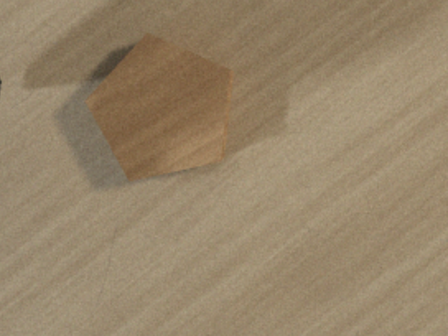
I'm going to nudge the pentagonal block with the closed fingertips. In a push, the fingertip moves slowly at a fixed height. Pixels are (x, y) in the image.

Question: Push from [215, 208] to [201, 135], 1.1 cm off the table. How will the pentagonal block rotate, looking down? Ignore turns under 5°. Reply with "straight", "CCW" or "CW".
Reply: CCW

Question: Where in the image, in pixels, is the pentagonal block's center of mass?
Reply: [166, 108]

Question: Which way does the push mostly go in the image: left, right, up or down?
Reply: up
